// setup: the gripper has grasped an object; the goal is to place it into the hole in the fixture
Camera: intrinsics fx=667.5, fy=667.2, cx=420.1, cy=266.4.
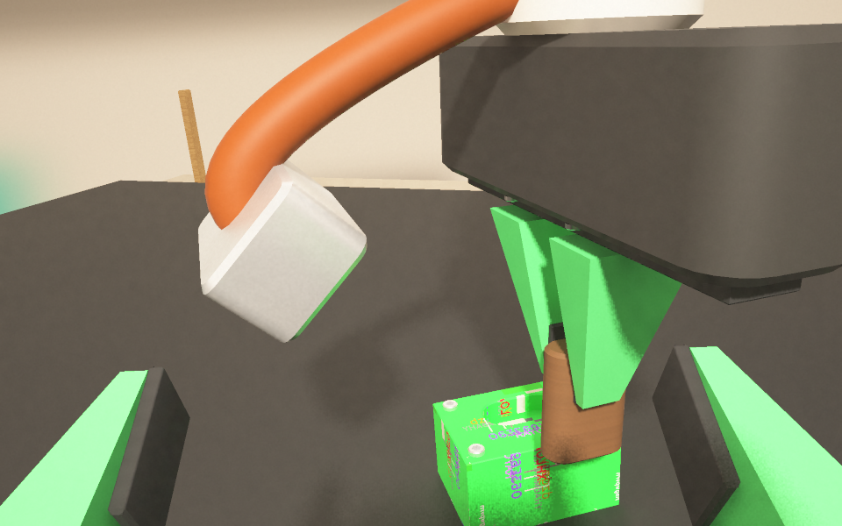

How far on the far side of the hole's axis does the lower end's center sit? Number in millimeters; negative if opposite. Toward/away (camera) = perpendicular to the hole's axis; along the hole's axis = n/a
-40
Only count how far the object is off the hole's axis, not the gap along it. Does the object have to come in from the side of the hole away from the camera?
No
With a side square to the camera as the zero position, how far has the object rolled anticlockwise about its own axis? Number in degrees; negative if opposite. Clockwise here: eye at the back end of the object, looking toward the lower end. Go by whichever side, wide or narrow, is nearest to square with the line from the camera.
34
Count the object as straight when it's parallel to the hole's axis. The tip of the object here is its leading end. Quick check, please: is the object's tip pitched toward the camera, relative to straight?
Yes
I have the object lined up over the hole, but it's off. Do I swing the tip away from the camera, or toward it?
Away from the camera.
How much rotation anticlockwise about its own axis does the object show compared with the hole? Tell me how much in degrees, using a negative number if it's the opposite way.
5
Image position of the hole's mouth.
(522, 408)
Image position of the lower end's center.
(580, 450)
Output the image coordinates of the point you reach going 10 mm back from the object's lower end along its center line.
(582, 422)
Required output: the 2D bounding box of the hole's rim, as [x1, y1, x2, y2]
[483, 393, 561, 424]
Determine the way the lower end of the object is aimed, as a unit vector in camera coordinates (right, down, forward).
[0.02, 0.95, 0.30]
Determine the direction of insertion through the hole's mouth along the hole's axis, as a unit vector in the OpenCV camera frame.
[0.07, 0.94, 0.33]
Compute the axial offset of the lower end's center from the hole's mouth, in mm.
10 mm
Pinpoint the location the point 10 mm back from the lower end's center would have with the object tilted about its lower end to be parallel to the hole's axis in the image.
(581, 423)
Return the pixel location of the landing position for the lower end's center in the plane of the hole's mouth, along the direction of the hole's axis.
(580, 476)
